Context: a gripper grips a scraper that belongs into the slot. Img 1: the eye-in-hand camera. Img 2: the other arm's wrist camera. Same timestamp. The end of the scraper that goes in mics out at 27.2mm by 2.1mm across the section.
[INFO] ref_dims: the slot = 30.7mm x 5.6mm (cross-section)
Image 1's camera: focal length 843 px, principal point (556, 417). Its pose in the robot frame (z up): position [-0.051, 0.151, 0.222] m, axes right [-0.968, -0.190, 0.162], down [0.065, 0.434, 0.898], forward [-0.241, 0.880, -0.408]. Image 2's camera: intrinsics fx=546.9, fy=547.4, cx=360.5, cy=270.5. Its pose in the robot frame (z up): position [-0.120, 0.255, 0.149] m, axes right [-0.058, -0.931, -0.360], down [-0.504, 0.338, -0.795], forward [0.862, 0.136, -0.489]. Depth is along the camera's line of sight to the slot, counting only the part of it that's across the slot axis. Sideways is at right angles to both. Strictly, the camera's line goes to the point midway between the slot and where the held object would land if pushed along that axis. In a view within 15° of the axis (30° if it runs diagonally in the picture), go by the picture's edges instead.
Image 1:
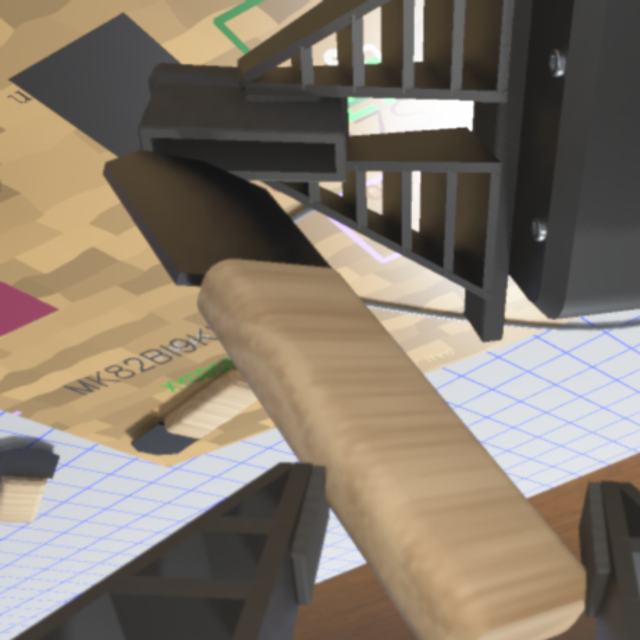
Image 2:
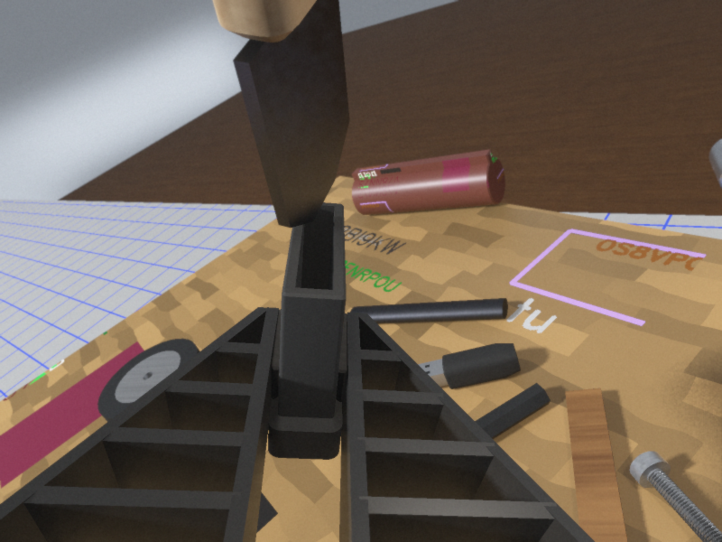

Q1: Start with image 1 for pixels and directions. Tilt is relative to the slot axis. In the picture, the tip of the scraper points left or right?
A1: left
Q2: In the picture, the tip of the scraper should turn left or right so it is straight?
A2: right
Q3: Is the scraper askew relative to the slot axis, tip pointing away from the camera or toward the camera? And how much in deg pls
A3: Toward, 1°
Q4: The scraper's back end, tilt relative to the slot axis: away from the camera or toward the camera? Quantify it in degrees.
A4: Away, 1°
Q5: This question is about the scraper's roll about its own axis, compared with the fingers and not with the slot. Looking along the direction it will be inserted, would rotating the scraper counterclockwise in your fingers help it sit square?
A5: Yes
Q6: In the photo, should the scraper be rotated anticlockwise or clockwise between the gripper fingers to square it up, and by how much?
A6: It should be rotated 26° anticlockwise between the fingers.
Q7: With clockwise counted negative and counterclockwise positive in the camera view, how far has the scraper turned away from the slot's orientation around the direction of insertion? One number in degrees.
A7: -22°
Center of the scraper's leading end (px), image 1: (172, 158)
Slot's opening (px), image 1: (246, 156)
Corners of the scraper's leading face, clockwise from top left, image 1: (140, 149), (203, 160), (202, 166), (139, 155)
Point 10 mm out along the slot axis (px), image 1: (243, 178)
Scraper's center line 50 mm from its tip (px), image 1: (303, 332)
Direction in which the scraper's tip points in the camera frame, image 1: [-0.59, -0.65, 0.48]
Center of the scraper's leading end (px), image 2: (321, 199)
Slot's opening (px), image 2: (317, 241)
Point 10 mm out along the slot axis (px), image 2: (321, 186)
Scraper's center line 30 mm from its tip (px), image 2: (298, 57)
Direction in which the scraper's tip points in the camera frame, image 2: [0.05, 0.57, 0.82]
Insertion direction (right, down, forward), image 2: [-0.10, 0.86, 0.50]
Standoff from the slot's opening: 0.3 cm
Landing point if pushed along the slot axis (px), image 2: (320, 212)
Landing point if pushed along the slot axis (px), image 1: (173, 152)
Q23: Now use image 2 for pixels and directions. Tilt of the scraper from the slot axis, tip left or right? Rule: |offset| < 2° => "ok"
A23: Right
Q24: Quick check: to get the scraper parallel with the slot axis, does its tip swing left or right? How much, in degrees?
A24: Left, 9°
